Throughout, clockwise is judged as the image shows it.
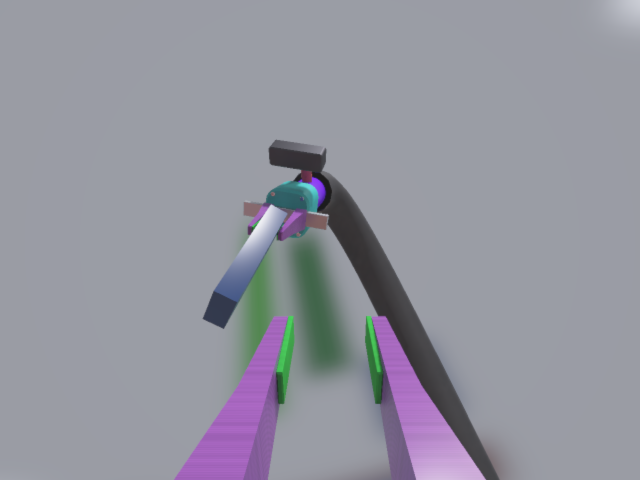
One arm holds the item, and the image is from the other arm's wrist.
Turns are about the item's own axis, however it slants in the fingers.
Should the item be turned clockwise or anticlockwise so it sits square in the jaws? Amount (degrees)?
anticlockwise, 23°

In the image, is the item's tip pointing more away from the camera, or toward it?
toward
